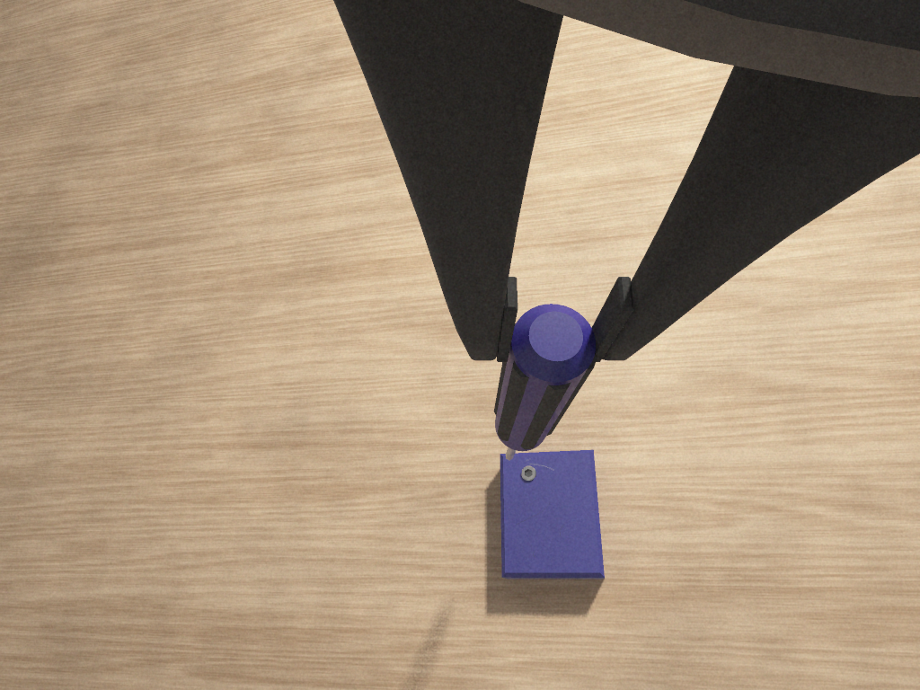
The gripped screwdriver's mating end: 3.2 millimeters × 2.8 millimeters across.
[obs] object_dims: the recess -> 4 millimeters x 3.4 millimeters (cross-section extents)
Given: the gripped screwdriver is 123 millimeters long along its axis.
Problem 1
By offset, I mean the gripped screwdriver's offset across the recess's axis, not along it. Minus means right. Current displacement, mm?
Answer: 3 mm

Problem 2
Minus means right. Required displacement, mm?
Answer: -3 mm

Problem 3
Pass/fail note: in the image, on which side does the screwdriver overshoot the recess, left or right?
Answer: Left

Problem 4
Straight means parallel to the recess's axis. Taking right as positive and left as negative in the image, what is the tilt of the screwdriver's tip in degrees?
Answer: -12°

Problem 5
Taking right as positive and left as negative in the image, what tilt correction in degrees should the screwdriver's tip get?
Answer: 12°

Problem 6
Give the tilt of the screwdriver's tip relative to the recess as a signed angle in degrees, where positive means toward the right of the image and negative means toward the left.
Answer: -12°

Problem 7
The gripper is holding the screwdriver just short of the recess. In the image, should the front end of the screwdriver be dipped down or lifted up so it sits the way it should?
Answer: down

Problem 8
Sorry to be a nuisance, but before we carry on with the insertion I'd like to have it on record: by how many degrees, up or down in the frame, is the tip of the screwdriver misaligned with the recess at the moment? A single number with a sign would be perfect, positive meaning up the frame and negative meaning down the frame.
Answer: +3°

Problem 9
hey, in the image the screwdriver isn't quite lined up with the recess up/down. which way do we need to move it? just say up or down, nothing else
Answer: up

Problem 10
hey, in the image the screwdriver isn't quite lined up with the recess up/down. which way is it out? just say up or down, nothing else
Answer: down

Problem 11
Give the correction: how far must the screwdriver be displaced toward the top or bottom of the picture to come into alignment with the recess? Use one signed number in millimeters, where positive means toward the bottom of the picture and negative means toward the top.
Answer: -2 mm
